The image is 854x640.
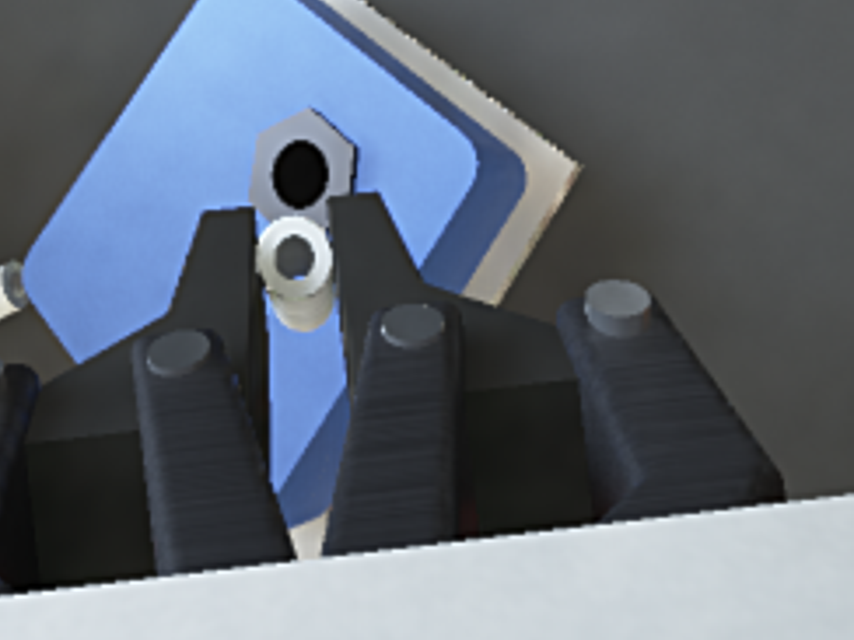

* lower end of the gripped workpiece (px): (303, 295)
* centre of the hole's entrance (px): (300, 174)
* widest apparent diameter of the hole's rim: 70 px
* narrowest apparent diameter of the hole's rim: 57 px
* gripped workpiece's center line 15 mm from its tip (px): (298, 273)
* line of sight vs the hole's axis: 27 degrees
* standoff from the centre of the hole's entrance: 9.6 mm
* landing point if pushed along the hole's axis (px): (340, 294)
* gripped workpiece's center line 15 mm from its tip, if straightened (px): (235, 296)
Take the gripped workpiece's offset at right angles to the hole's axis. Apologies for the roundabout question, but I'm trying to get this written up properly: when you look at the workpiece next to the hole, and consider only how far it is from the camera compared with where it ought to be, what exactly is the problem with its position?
It's too close to the camera
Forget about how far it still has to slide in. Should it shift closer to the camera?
No
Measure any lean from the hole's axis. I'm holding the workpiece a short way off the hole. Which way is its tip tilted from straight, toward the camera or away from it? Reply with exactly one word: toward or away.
away
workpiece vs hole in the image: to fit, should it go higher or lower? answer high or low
high
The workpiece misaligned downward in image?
Yes
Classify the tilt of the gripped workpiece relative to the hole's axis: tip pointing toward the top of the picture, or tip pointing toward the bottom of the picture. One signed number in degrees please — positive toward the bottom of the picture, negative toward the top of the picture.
10
